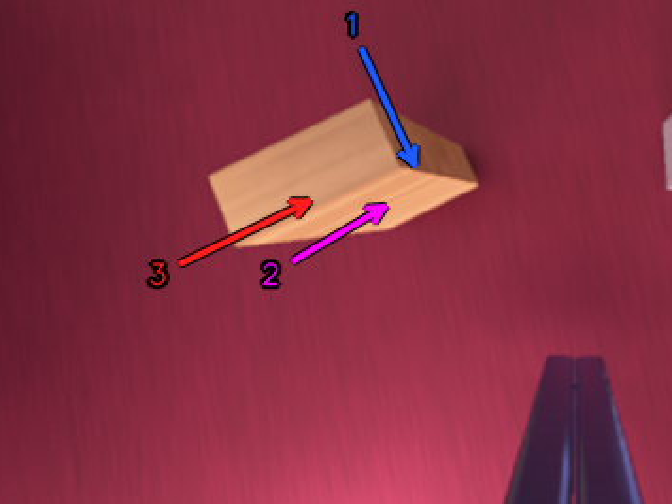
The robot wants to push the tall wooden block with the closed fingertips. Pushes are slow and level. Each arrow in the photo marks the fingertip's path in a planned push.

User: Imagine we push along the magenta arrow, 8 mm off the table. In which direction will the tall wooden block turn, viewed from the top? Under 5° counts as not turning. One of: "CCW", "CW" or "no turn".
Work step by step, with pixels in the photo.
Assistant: The push goes from (293, 260) to (384, 207).
In the photo, it goes mostly right.
The center of mass is at (381, 181). Projected to the push's height, it's at (419, 186).
The push's line passes through the center of mass.
Pushing right, through the center of mass, slides it with almost no turn.
Answer: no turn
